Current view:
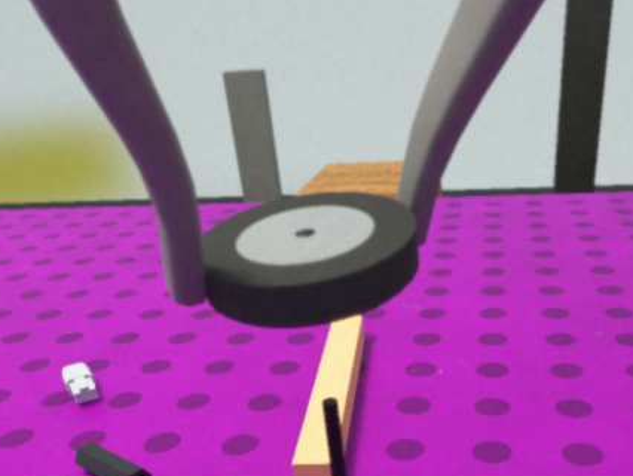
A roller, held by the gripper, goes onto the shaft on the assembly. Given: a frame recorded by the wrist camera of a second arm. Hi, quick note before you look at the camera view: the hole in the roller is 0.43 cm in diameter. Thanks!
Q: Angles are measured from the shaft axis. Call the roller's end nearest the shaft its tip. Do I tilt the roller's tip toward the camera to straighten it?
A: Yes.
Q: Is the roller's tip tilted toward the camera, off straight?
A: No.
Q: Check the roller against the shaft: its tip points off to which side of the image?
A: Right
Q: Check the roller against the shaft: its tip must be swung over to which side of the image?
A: Left
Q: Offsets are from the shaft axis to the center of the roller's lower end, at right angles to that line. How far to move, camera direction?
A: 1.2 mm toward the camera.
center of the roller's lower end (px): (313,274)
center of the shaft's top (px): (329,401)
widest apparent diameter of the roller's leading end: 215 px
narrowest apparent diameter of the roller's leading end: 95 px
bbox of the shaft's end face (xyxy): [321, 397, 338, 405]
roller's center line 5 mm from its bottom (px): (308,252)
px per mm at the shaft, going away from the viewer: 2.1
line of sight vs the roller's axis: 64.7°
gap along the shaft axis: 30.1 mm
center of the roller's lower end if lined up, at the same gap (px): (314,276)
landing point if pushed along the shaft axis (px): (328,398)
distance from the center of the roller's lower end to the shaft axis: 1.2 mm
